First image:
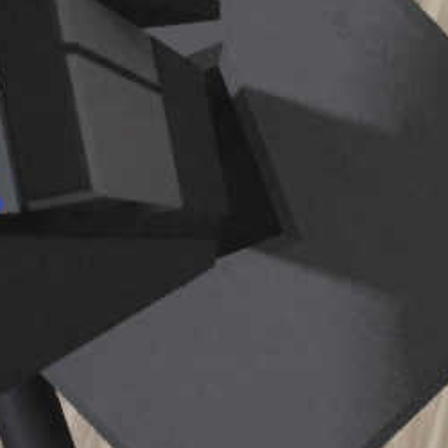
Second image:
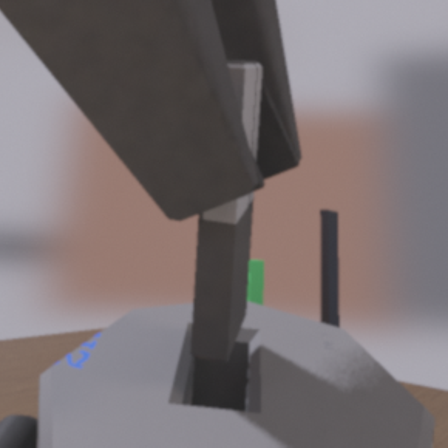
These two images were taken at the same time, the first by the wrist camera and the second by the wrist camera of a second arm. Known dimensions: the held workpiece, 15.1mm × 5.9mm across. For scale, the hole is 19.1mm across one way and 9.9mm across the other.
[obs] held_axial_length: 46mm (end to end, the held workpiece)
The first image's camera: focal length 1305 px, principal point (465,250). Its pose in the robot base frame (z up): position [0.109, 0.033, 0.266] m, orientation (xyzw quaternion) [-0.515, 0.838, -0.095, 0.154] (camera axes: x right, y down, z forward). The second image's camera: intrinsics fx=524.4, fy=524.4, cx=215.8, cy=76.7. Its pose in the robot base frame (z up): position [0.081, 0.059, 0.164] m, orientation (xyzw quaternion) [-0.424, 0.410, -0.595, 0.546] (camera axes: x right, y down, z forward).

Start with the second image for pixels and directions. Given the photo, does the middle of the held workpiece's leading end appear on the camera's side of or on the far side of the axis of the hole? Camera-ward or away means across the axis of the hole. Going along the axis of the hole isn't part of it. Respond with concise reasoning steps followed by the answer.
The second image: tip at (220,337), hole at (219,361)
The first image: tip at (189,147), hole at (204,164)
Let g be the gap along the axis, d the offset away from the second image's camera, and s the offset to the right in the second image
s ≈ -0.2 mm
In the second image it looks 3.5 mm out along the axis: 0.85 g + 0.52 d = 3.5
In the first image it looks -1.2 mm across the axis (down is positive): -0.76 d - 0.65 s = -1.2
Solving: g = 3.0 mm, d = 1.8 mm
So: far side

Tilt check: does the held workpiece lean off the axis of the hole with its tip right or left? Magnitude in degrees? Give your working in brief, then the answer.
Tip at (220,337)
30 mm back along its center line: (231,159)
If it were straight, that would be at (231,159)
The difference has a component of 0.4 px left
At about 6.12 px/mm, that's 0.4 / 6.12 = 0.1 mm
Its back end leans asin(0.1 / 30) = 0° that way
So: 0°

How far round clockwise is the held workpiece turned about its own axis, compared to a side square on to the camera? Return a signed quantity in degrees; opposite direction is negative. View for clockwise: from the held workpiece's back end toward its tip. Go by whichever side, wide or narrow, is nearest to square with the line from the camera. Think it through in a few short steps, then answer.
Across its tip, its midline runs from (208,335) to (231,340)
Square to the camera, that would run from (208,337) to (232,338)
So it's rolled about 12° clockwise
So: 12

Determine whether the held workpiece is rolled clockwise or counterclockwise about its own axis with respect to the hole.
clockwise

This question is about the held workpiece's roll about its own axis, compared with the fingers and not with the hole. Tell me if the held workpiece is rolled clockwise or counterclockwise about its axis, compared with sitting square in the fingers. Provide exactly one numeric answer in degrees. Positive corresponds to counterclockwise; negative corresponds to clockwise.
11
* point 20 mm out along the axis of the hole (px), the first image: (157,150)
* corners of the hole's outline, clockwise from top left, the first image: (126,96), (214,62), (281,233), (193,267)
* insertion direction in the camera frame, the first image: [0.01, 0.00, 1.00]
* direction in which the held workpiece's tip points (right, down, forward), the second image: [-0.06, 1.00, 0.05]
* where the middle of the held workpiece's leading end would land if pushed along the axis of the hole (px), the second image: (219,355)
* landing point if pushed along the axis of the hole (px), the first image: (196,149)

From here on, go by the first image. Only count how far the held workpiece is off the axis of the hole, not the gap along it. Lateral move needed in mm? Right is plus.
0.8 mm

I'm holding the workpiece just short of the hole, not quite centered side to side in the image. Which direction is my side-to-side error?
Leftward.

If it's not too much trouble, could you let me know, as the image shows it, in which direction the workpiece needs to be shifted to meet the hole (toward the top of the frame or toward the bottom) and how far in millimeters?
Toward the bottom of the frame, 1.6 mm
